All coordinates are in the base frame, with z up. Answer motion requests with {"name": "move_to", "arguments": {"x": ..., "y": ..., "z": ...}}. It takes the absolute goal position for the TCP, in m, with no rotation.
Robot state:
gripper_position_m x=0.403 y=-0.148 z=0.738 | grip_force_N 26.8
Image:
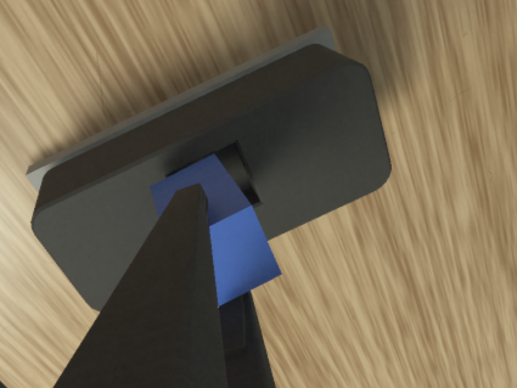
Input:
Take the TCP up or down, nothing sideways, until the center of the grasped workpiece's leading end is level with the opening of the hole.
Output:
{"name": "move_to", "arguments": {"x": 0.403, "y": -0.148, "z": 0.730}}
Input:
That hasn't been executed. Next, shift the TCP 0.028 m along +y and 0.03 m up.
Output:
{"name": "move_to", "arguments": {"x": 0.403, "y": -0.120, "z": 0.768}}
